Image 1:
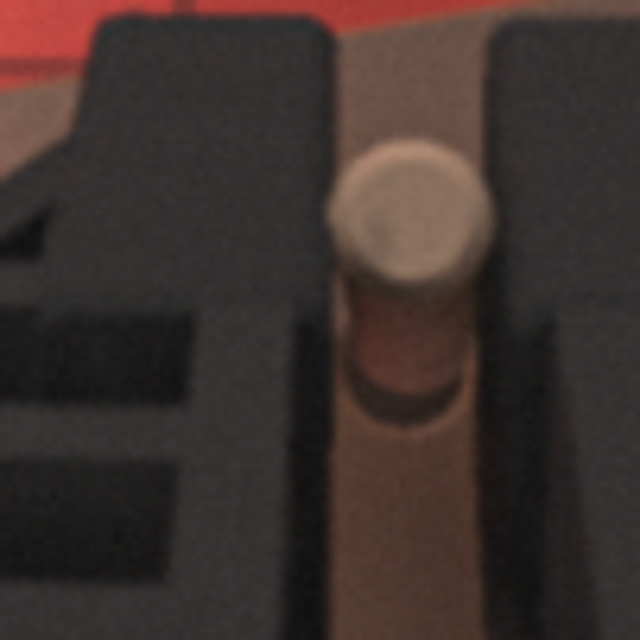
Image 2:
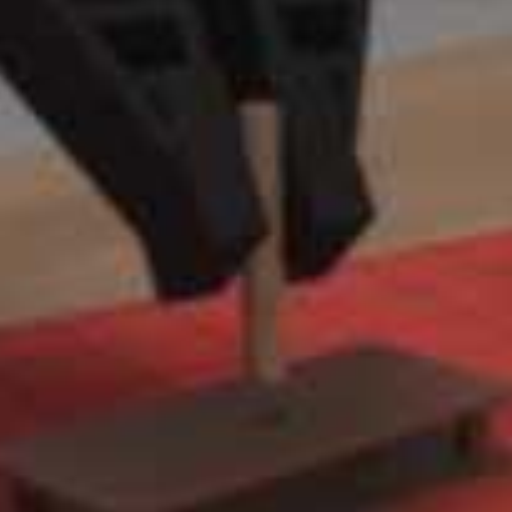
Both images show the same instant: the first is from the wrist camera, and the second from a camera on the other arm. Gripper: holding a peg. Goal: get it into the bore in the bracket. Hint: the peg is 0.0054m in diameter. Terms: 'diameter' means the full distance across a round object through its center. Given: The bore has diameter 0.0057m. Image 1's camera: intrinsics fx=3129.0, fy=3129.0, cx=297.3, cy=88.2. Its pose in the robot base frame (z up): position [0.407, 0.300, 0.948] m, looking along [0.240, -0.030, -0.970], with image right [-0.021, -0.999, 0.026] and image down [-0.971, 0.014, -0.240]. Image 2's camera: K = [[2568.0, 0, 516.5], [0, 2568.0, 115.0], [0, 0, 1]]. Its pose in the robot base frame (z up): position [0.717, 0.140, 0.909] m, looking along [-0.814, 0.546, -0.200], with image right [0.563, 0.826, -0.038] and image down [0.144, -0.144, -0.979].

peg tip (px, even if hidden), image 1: (413, 333)
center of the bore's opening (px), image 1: (404, 366)
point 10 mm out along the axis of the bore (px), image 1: (418, 330)
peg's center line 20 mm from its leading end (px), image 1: (411, 278)
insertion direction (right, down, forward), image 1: [-0.03, 0.24, 0.97]
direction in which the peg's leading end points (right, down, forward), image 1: [0.04, 0.18, 0.98]
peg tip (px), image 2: (264, 380)
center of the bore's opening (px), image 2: (264, 416)
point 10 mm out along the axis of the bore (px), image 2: (260, 343)
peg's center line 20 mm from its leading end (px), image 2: (260, 229)
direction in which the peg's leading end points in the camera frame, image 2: [0.02, 0.99, 0.12]
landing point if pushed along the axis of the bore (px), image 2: (266, 418)
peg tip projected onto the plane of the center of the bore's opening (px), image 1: (406, 351)
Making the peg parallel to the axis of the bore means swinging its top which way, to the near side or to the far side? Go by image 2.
near side
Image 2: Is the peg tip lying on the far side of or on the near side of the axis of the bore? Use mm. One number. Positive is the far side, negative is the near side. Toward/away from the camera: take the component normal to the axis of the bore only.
-0.7
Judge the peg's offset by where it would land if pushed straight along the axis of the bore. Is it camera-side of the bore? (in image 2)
Yes.
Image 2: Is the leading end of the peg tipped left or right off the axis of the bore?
left
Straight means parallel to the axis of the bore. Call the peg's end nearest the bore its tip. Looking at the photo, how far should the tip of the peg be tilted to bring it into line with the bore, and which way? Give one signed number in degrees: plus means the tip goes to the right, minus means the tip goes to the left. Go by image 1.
-4°
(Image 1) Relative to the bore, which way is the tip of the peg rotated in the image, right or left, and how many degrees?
Right, 4 degrees
